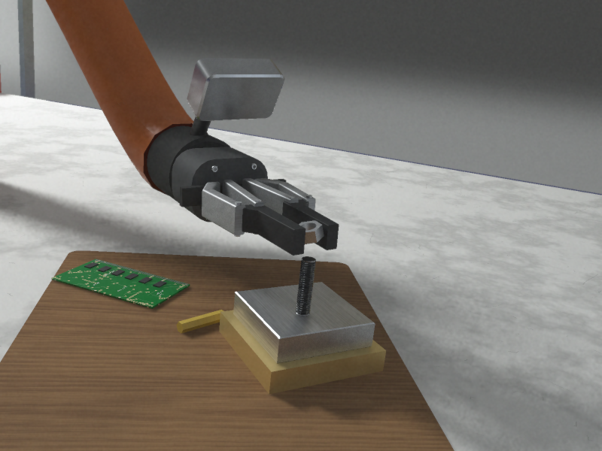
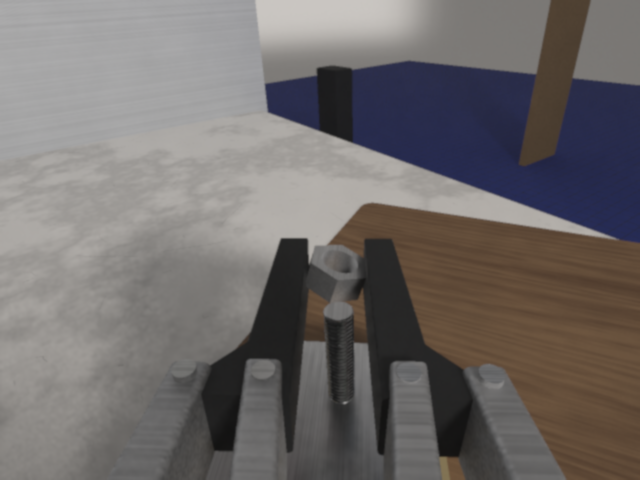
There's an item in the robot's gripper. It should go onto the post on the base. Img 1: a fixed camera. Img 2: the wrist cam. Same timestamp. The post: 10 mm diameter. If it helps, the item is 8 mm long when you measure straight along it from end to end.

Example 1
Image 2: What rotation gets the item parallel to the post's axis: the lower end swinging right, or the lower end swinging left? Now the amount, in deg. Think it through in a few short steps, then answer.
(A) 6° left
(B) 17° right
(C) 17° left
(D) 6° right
Lower end at (332, 284)
10 mm back along its center line: (341, 257)
If it were straight, that would be at (330, 255)
The difference has a component of 10.3 px right
At about 3.5 px/mm, that's 10.3 / 3.5 = 2.9 mm
Its rear end leans asin(2.9 / 10) = 17° that way, so its lower end points left
=> B

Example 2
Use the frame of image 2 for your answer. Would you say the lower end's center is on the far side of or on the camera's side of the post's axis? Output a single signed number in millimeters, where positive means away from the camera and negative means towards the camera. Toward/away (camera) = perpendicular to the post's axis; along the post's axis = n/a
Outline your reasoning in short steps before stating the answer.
Image 2: lower end at (332, 284), post at (338, 310)
Image 1: lower end at (310, 238), post at (308, 258)
Let g be the gap along the axis, d the offset away from image 2's camera, and s the offset to the right in image 2
s ≈ -1.6 mm
In image 2 it looks 7.8 mm out along the axis: 0.77 g + 0.64 d + 0.01 s = 7.8
In image 1 it looks 13.4 mm out along the axis: 0.94 g - 0.28 d - 0.2 s = 13.4
Solving: g = 12.9 mm, d = -3.3 mm
=> -3.3

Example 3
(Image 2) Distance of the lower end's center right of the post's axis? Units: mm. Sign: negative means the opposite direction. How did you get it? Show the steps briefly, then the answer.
Lower end at (332, 284), post at (338, 310)
Gap along the axis ≈ 13.0 mm
Pushed straight on, it lands at (333, 317)
Its miss has a component of 5.2 px left
Scale that way ≈ 3.16 px/mm
Offset = 5.2 / 3.16 = 1.6 mm
=> -1.6

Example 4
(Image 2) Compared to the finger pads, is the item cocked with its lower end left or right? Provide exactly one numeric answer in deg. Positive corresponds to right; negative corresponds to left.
-15
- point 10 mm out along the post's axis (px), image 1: (310, 244)
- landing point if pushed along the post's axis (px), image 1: (308, 256)
